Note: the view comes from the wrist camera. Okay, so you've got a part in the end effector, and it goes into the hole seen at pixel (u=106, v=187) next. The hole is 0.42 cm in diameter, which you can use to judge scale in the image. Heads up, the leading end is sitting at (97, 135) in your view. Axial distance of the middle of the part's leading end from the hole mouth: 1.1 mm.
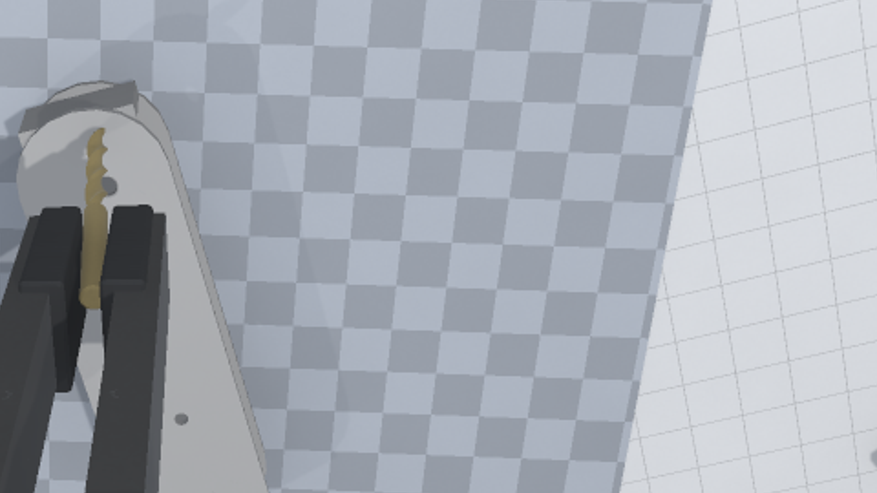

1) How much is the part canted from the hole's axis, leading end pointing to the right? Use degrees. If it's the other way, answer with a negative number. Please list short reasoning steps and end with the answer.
Leading end at (97, 135)
50 mm back along its center line: (94, 259)
If it were straight, that would be at (77, 260)
The difference has a component of 16.8 px to the right
At about 6.75 px/mm, that's 16.8 / 6.75 = 2.5 mm
Its back end leans asin(2.5 / 50) = 3° that way, so its leading end points to the left
Final answer: -3

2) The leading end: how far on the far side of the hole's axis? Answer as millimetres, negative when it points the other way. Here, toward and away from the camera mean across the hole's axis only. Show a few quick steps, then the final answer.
Leading end at (97, 135), hole at (106, 187)
Gap along the axis ≈ 1.1 mm
Pushed straight in, it lands at (98, 133)
Its miss has a component of 52.6 px nearer to the camera
Scale that way ≈ 4.8 px/mm
Offset = 52.6 / 4.8 = 11.0 mm
Final answer: -11.0
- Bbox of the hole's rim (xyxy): [95, 177, 117, 197]
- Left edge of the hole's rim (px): (95, 185)
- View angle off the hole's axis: 25°
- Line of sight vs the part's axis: 22°
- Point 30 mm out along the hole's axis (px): (97, 261)
